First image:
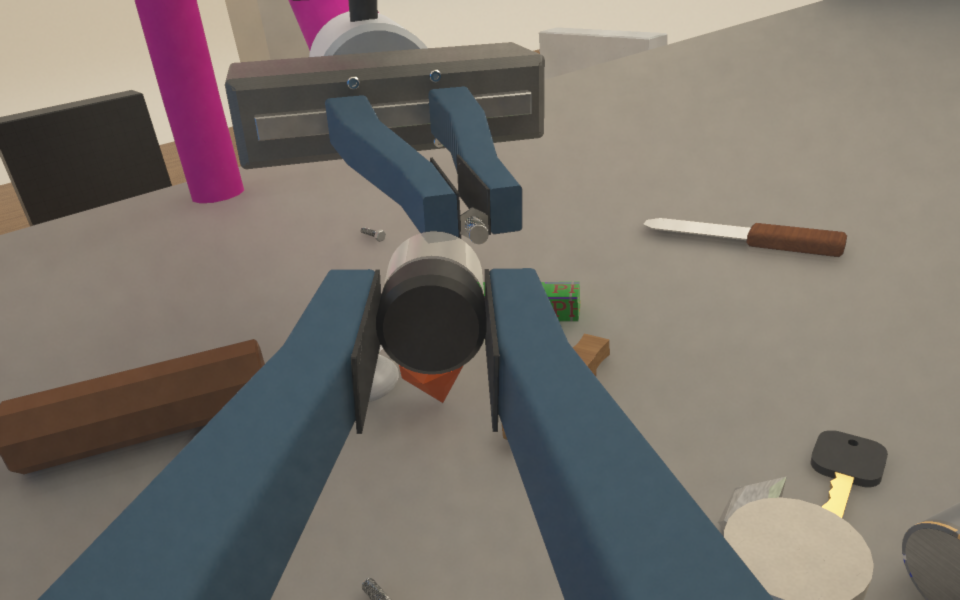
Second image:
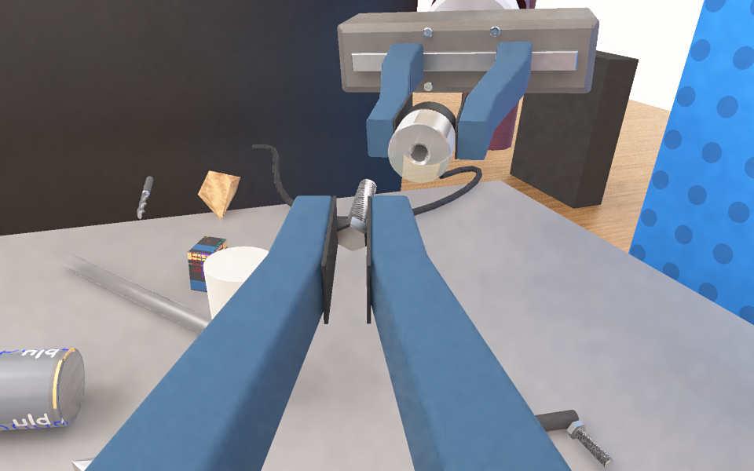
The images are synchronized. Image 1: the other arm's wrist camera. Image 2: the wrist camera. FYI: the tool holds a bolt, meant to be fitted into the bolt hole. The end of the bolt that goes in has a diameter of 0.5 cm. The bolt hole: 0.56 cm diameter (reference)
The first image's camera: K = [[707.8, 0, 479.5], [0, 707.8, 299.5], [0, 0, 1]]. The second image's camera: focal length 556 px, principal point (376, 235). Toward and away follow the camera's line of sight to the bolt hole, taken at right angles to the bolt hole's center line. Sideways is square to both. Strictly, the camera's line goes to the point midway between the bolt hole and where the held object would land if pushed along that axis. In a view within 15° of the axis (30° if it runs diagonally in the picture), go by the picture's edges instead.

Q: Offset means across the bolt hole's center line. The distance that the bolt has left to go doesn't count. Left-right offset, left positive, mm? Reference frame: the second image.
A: 9.0 mm
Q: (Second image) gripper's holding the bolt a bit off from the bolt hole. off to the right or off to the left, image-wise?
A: to the left
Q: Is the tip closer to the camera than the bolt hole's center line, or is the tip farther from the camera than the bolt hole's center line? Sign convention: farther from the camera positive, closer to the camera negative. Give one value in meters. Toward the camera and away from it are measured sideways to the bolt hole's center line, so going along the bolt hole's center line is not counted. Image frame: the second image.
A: 0.0044
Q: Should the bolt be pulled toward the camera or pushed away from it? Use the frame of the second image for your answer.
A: pulled
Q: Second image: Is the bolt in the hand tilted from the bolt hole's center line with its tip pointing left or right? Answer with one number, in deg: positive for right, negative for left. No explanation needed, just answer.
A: -7.0
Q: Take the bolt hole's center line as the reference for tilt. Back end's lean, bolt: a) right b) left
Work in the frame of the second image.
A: a
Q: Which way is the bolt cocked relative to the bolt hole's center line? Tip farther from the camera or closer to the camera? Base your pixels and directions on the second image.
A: Closer
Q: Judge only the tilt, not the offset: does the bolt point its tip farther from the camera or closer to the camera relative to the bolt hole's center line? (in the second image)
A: Closer
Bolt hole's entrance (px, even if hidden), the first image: (434, 276)
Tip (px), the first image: (478, 234)
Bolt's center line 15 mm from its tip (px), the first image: (474, 226)
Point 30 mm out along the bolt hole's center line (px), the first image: (438, 230)
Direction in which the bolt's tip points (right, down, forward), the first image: [0.07, 0.23, -0.97]
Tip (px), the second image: (367, 186)
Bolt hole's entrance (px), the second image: (418, 154)
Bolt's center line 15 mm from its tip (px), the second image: (357, 219)
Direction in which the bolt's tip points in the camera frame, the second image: [0.17, -0.64, 0.75]
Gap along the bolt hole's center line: 0.0262 m
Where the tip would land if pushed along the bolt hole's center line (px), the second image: (387, 152)
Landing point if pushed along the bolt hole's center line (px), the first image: (482, 274)
